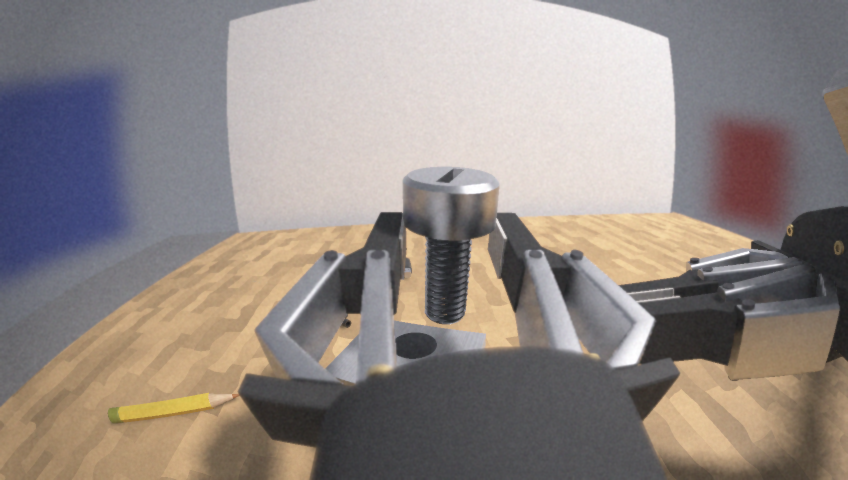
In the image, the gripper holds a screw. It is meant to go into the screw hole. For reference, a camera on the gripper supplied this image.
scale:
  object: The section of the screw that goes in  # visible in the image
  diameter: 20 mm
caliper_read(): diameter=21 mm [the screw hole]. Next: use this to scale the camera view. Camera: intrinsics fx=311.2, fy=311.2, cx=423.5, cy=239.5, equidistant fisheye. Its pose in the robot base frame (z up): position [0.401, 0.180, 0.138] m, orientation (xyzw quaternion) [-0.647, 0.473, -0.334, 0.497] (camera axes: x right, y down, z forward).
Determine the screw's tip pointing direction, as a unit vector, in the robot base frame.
[0.12, 0.09, -0.99]
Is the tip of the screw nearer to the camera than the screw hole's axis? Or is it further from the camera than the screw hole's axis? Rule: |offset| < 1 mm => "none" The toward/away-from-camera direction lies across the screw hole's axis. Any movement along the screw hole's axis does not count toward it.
Further
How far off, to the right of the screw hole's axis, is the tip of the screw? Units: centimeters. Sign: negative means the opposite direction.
1.51
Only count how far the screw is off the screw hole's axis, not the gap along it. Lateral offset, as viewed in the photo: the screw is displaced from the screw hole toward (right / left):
Right
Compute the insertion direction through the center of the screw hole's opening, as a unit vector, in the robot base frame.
[0.00, 0.00, -1.00]
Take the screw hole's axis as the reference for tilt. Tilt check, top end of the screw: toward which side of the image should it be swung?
Left
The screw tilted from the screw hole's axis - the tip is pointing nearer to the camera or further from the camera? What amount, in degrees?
8.2 degrees further
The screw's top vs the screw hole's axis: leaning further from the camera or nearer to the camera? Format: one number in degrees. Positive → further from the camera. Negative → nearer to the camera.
-8.2
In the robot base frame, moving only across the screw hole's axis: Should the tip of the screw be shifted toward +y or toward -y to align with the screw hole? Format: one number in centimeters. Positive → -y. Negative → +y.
-0.98
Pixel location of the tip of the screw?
[445, 312]
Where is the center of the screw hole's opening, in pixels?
[413, 344]
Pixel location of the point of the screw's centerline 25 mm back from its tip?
[447, 267]
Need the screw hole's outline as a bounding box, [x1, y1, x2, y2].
[391, 332, 436, 358]
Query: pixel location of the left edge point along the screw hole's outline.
[391, 345]
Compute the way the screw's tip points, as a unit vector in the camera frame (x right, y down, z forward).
[-0.01, 0.91, 0.42]
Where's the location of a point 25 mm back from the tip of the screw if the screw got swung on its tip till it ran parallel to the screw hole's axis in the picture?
[444, 264]
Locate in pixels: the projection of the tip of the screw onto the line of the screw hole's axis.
[412, 328]
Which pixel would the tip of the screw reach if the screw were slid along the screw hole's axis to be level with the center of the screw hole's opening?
[445, 328]
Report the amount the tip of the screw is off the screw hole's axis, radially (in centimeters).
2.02
